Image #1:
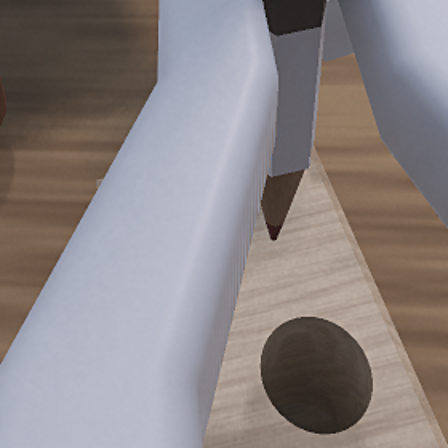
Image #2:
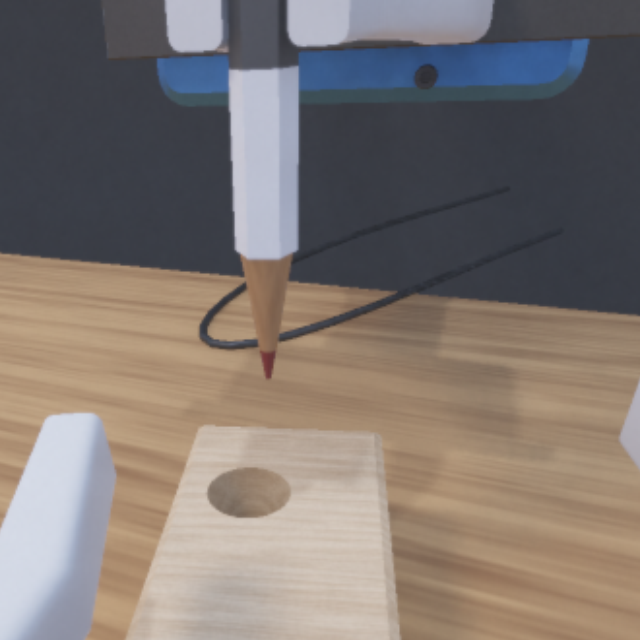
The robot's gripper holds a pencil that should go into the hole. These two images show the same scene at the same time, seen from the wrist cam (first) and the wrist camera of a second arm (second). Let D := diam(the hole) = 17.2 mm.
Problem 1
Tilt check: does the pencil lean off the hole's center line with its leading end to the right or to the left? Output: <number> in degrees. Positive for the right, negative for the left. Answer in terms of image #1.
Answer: 0
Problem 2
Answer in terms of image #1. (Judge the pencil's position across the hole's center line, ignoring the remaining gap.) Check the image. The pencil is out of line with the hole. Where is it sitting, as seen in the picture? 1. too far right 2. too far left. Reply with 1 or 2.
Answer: 2
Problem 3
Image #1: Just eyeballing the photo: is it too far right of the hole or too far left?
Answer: It's too far left.
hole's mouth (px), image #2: (248, 491)
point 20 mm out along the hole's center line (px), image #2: (245, 406)
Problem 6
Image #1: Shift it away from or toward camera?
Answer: Toward
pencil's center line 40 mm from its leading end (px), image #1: (282, 53)
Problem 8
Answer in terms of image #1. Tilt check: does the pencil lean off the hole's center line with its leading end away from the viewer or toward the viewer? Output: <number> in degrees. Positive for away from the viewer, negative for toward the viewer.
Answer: 0
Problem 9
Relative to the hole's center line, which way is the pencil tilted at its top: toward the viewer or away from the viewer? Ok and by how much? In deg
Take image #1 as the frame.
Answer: 0°
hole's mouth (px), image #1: (315, 372)
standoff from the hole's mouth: 30 mm
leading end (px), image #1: (273, 237)
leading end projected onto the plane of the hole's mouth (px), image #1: (267, 332)
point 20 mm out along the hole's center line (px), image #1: (324, 313)
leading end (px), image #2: (268, 378)
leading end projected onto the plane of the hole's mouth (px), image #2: (271, 516)
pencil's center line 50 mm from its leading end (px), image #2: (263, 54)
